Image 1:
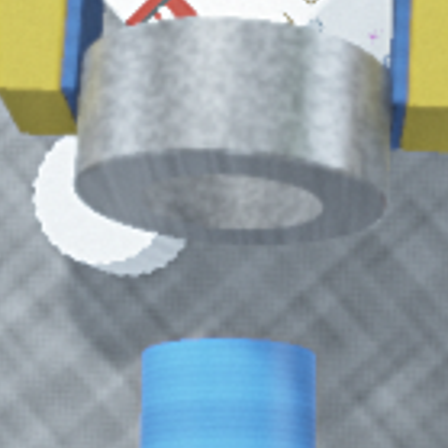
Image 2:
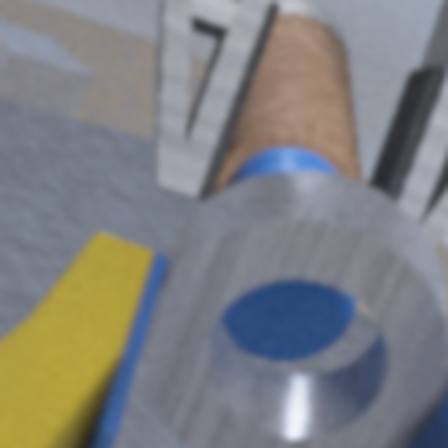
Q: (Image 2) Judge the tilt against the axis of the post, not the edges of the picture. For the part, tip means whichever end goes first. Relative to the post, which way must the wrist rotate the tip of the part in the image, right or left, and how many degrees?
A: Left, 3 degrees
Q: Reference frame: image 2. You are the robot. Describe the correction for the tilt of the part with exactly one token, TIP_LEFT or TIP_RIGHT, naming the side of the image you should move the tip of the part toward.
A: TIP_LEFT
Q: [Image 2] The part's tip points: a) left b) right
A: b
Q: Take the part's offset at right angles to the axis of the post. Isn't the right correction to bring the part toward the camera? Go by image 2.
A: No
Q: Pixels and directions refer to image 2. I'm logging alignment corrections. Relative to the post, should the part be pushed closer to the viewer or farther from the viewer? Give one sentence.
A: It should be pushed farther from the viewer.
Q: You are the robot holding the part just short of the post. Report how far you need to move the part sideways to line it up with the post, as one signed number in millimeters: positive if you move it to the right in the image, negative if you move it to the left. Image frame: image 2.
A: -1.7 mm
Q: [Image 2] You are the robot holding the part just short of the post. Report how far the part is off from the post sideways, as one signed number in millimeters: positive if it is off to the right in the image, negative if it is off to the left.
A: +1.7 mm
